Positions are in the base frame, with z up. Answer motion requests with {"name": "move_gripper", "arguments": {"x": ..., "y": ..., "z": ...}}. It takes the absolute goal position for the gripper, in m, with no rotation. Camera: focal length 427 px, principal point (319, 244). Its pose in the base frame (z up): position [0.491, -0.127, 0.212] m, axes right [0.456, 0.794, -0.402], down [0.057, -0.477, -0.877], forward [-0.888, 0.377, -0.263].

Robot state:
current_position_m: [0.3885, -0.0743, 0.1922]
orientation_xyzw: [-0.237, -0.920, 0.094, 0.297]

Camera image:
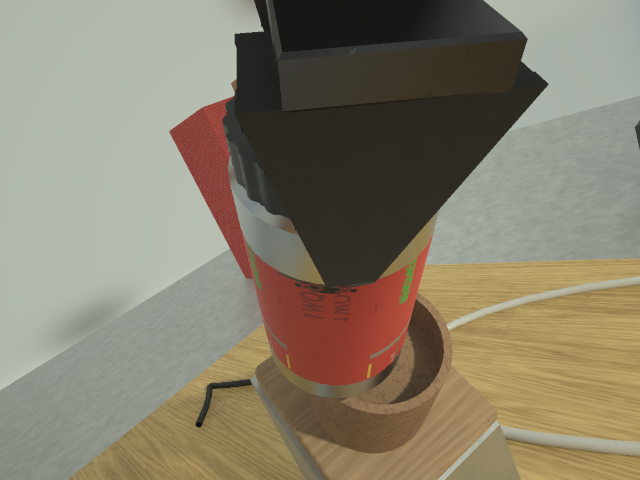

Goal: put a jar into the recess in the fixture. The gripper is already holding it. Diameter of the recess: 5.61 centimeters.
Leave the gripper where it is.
{"name": "move_gripper", "arguments": {"x": 0.3885, "y": -0.0743, "z": 0.1922}}

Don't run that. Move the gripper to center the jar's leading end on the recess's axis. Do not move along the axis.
{"name": "move_gripper", "arguments": {"x": 0.3958, "y": -0.0585, "z": 0.1862}}

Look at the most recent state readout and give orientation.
[-0.237, -0.920, 0.094, 0.297]
